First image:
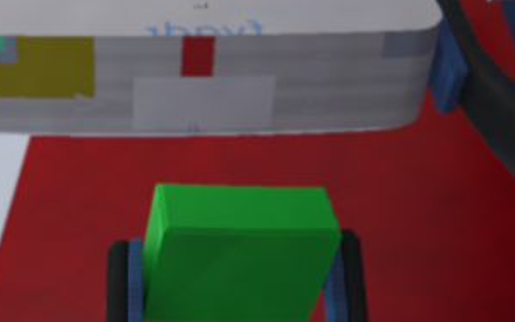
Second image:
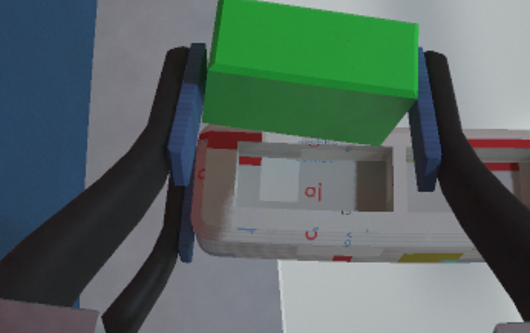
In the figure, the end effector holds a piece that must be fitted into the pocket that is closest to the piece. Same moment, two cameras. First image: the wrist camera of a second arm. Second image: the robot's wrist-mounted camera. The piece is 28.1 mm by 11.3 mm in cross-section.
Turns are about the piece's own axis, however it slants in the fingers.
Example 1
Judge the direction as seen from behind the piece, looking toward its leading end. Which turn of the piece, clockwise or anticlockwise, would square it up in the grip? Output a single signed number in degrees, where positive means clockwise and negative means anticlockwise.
-3.5
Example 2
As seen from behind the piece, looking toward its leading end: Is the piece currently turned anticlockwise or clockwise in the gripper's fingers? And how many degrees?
clockwise, 3.5°
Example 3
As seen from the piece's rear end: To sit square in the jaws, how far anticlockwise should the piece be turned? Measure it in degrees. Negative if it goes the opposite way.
3.5
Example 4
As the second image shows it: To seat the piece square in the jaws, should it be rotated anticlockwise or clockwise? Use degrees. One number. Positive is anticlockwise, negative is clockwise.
3.5
